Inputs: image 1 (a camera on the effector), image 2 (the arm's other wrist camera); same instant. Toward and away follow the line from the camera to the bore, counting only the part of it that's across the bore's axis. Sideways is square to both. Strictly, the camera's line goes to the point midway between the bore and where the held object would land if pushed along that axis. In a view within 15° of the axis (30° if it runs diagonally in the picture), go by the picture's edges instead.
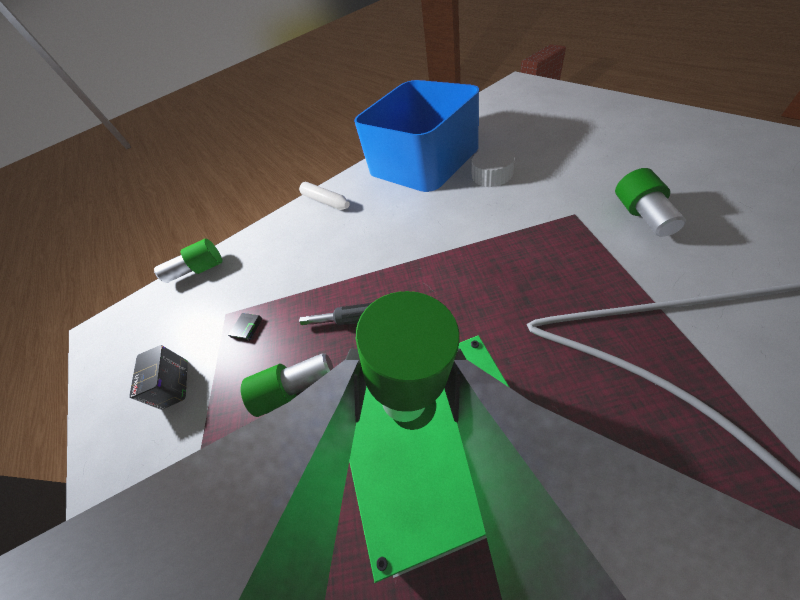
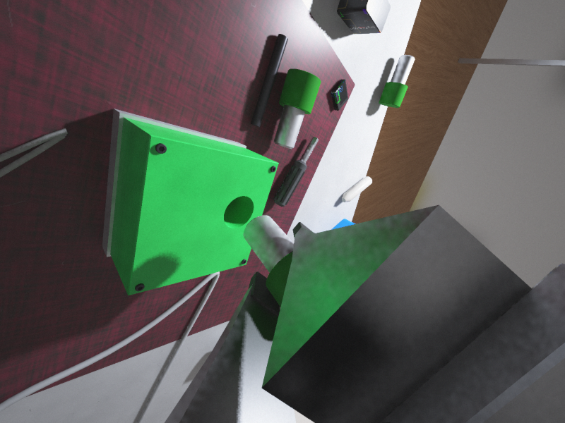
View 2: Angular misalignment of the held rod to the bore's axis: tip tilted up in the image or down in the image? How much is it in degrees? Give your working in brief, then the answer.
Tip at (256, 226)
30 mm back along its center line: (281, 257)
If it were straight, that would be at (287, 249)
The difference has a component of 9.5 px down in the image
At about 1.64 px/mm, that's 9.5 / 1.64 = 5.8 mm
Its rear end leans asin(5.8 / 30) = 11° that way, so its tip points up in the image
=> Up, 11°

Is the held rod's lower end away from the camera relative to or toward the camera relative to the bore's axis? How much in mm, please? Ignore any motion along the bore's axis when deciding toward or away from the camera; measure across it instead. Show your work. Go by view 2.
View 2: tip at (256, 226), bore at (239, 212)
View 1: tip at (404, 399), bore at (412, 405)
Let g be the gap along the axis, d the offset away from view 2's camera, and s the offset downward in view 2
s ≈ 0.7 mm
In view 2 it looks 15.3 mm out along the axis: 0.71 g + 0.7 d = 15.3
In view 1 it looks -2.8 mm across the axis (right is positive): 0.59 d + 0.81 s = -2.8
Solving: g = 27.2 mm, d = -5.7 mm
=> Toward, 5.7 mm

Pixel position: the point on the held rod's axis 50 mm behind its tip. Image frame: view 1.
(406, 357)

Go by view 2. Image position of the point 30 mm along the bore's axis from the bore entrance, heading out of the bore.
(264, 230)

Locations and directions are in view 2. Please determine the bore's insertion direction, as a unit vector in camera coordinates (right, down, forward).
[-0.69, -0.43, 0.58]

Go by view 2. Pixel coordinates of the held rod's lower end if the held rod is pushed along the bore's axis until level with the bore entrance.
(234, 210)

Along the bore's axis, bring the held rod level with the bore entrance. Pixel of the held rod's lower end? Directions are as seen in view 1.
(412, 415)

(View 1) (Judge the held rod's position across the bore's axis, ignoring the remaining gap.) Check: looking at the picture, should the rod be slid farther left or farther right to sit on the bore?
Farther right
